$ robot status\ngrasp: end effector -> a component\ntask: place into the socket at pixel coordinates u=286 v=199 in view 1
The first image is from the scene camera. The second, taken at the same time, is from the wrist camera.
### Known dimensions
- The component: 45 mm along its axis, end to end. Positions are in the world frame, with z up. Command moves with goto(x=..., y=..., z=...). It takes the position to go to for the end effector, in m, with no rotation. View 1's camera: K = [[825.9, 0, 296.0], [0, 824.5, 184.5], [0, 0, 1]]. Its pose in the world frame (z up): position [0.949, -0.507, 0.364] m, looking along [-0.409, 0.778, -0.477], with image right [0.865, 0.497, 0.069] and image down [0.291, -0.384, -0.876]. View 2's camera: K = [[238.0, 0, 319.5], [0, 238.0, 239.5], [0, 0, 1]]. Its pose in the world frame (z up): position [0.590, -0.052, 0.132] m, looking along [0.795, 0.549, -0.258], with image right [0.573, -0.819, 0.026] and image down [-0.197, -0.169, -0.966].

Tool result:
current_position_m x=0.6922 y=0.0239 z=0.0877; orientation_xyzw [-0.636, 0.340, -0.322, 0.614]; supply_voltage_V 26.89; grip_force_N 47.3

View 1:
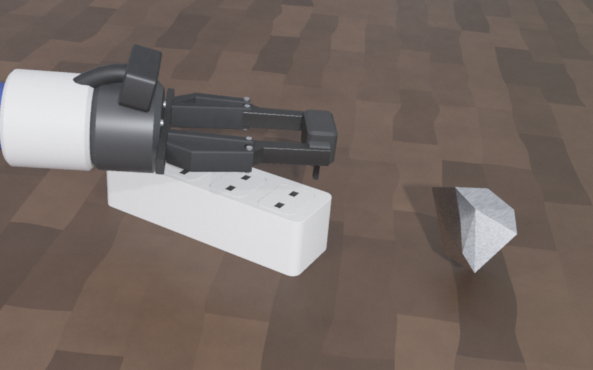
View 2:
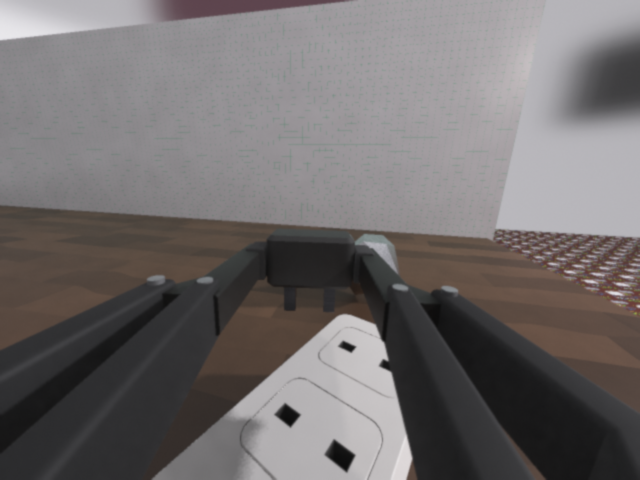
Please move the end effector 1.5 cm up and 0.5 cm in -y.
goto(x=0.6922, y=0.0189, z=0.1027)

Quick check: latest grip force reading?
47.3 N
